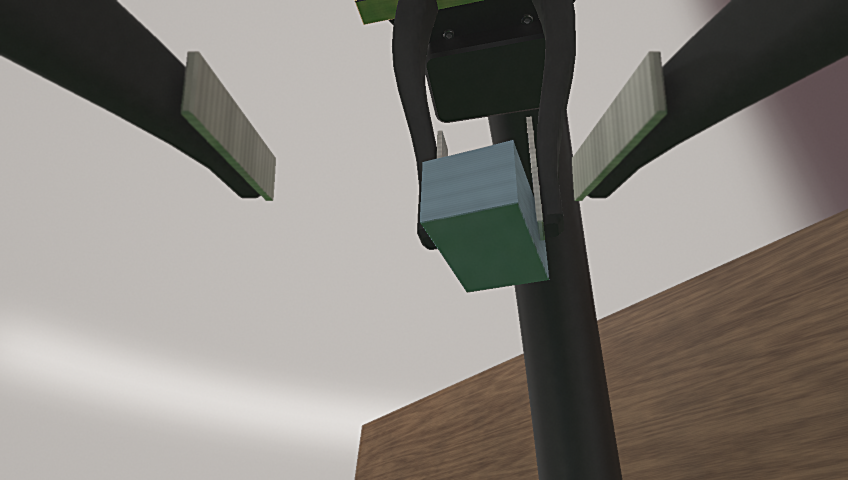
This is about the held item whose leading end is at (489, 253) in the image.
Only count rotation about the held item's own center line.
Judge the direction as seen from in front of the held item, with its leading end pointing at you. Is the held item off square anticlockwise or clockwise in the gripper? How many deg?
Anticlockwise, 8 deg
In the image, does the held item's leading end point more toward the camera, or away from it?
Toward
